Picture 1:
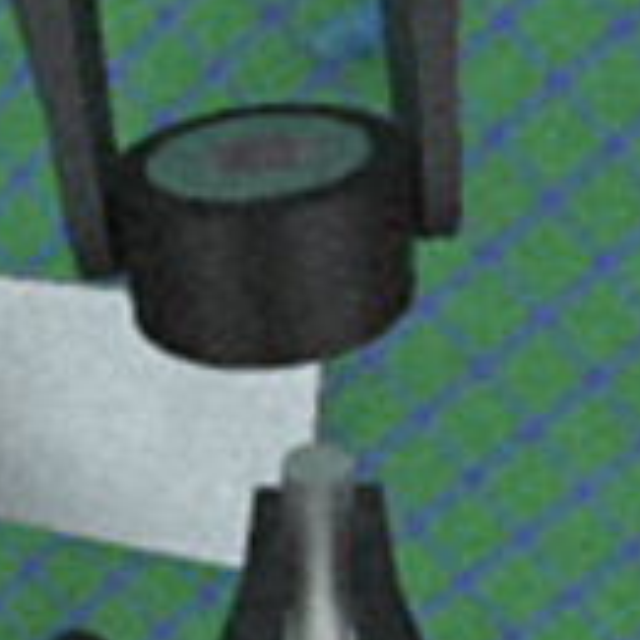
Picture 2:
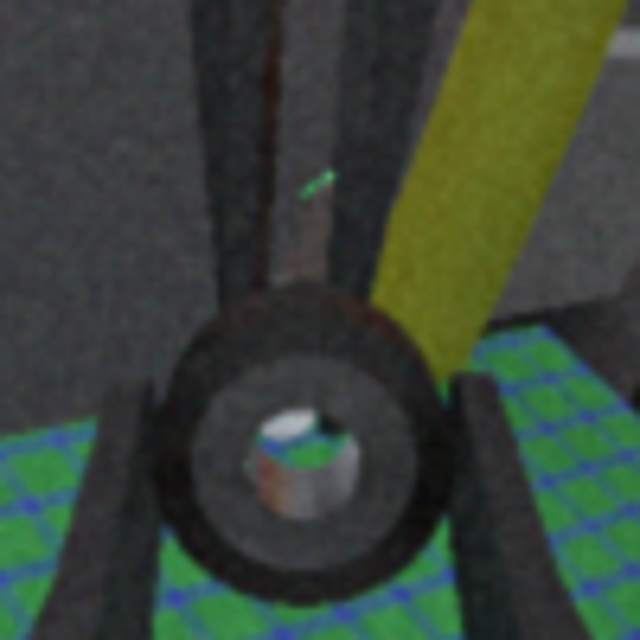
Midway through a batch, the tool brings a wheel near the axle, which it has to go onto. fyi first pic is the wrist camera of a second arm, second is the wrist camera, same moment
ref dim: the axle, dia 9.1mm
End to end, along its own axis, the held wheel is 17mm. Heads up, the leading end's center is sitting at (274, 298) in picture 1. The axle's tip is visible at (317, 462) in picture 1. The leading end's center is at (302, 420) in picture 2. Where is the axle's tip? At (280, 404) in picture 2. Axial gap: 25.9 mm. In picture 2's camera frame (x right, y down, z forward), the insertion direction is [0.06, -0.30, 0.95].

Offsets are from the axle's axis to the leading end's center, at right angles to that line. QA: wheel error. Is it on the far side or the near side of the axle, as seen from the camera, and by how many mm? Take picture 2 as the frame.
Near side, 7.7 mm
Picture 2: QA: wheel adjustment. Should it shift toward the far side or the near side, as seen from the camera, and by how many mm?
Far side, 7.7 mm
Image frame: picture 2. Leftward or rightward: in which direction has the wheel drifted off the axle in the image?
Rightward
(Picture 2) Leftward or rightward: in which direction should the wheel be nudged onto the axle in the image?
Leftward
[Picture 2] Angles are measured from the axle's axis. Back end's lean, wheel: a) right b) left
a
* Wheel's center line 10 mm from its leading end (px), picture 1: (264, 213)
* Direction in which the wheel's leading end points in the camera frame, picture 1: [0.07, 0.77, 0.63]
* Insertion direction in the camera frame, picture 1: [0.00, 0.82, 0.58]
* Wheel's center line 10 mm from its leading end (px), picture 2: (303, 446)
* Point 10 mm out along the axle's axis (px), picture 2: (273, 430)
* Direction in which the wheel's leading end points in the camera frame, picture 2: [-0.02, -0.24, 0.97]
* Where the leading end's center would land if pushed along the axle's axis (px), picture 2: (316, 354)
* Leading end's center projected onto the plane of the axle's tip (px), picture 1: (282, 496)
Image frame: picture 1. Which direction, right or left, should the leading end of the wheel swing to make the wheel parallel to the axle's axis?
Left
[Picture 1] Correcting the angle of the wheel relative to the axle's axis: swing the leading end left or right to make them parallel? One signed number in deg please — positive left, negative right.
4
